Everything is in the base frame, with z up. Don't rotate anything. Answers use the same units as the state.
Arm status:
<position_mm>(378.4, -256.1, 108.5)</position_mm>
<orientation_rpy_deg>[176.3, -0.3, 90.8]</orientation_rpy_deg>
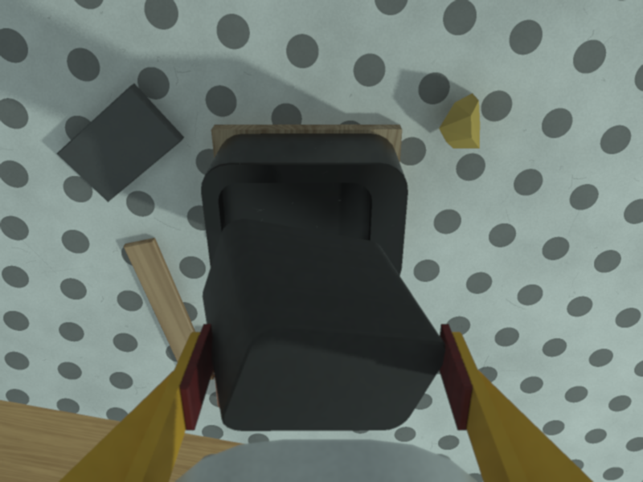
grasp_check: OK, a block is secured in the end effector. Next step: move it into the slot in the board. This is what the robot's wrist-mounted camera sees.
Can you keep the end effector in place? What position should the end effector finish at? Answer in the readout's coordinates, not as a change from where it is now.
(378.4, -256.1, 108.5)
